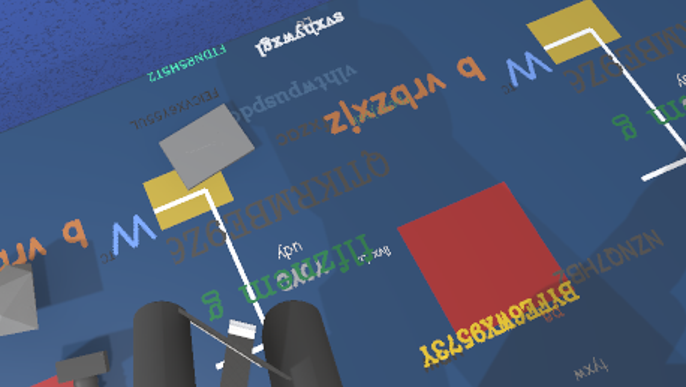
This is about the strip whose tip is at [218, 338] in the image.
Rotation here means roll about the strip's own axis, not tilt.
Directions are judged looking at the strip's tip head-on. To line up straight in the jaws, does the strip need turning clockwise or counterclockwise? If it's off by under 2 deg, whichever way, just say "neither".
clockwise

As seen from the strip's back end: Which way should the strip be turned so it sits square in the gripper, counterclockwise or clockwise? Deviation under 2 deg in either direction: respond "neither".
counterclockwise

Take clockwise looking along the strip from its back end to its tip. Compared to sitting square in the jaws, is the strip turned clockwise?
yes
